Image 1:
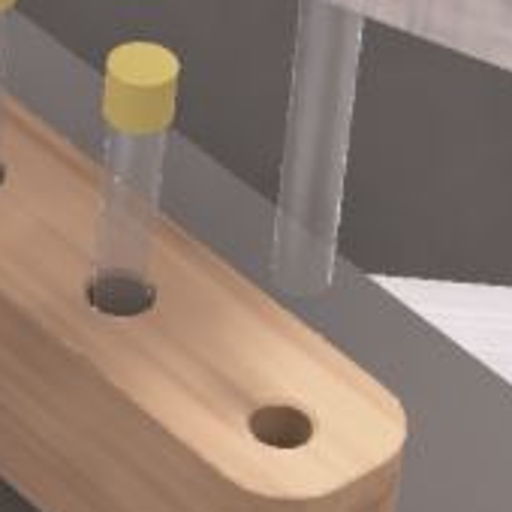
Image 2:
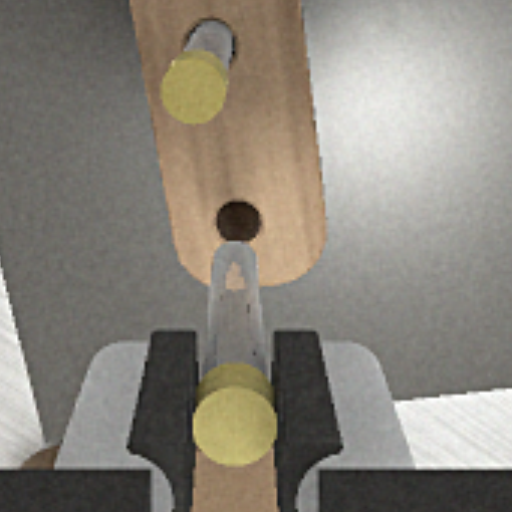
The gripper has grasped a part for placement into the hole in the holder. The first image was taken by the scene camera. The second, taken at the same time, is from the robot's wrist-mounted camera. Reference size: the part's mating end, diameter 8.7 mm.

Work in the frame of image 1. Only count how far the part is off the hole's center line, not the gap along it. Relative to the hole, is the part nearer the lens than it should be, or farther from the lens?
Farther

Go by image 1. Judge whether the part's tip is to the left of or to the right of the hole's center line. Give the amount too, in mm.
left, 0.2 mm

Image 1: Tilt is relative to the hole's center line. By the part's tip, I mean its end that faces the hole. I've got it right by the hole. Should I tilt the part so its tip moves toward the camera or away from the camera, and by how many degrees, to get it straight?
Tip away from the camera, 5°

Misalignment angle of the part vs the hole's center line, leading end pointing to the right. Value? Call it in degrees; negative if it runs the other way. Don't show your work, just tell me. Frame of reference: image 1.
+1

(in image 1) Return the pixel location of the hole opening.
[281, 422]

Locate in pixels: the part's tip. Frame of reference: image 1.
[300, 280]

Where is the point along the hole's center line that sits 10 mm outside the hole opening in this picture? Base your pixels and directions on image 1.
[288, 372]

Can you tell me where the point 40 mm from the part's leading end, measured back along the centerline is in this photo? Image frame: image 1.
[327, 45]

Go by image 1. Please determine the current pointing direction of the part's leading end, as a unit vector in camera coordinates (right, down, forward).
[-0.01, 0.84, 0.54]

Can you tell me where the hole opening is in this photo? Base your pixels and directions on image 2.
[238, 223]

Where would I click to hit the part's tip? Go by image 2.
[234, 262]

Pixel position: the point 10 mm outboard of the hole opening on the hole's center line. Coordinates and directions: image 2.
[236, 238]

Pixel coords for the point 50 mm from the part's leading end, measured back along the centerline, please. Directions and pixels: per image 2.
[234, 347]

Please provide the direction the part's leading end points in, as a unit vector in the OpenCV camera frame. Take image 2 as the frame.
[0.00, -0.36, 0.93]

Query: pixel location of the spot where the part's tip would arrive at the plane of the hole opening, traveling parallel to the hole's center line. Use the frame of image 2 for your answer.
[240, 219]

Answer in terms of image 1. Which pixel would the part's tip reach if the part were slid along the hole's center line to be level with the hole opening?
[281, 417]
